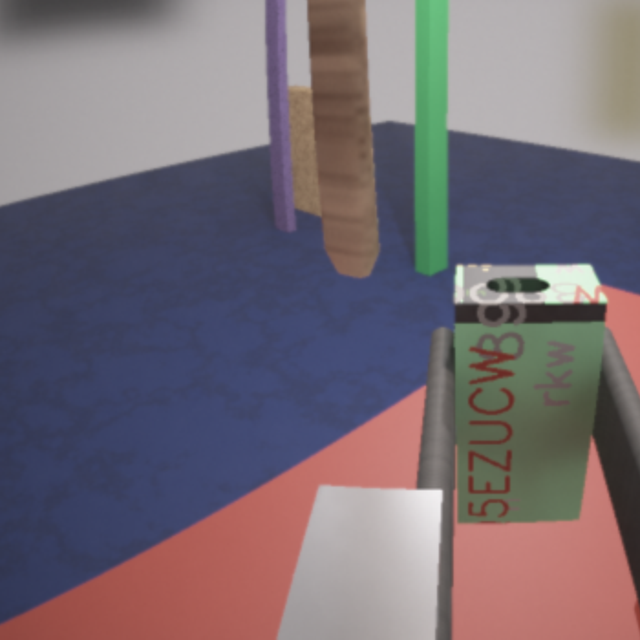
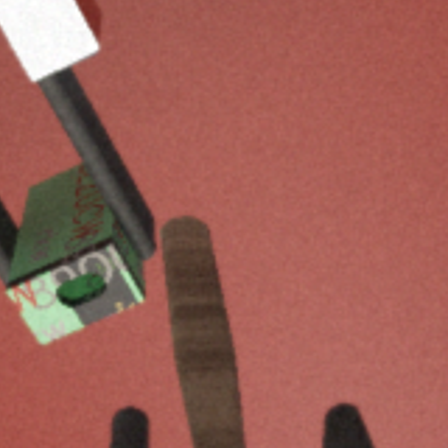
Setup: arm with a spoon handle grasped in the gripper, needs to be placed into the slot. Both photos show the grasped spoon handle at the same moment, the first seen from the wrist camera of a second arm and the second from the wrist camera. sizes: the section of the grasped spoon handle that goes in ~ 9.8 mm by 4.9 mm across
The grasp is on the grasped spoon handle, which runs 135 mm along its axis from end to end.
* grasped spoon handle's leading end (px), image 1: (353, 272)
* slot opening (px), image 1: (518, 285)
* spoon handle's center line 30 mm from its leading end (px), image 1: (339, 87)
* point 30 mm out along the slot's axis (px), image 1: (522, 116)
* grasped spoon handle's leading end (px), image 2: (183, 222)
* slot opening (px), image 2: (80, 290)
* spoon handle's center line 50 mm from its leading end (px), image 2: (206, 367)
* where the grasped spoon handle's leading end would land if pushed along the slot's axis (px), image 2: (181, 210)
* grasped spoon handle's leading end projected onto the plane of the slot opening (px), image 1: (356, 303)

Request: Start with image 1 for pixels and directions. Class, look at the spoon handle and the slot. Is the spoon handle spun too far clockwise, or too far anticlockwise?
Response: clockwise

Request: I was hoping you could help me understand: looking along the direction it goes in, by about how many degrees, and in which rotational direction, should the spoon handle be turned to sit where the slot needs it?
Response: 26° counterclockwise

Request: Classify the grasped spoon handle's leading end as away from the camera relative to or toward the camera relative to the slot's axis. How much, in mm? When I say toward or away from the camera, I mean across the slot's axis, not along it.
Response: toward, 6 mm

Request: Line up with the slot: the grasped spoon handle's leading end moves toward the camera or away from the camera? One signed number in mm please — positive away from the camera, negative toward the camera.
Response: +6

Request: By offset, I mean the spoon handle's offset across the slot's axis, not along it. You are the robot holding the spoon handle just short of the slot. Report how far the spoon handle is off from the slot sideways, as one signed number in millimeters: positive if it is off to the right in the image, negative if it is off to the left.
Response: -28 mm

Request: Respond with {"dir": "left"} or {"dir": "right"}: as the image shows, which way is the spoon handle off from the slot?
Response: {"dir": "left"}
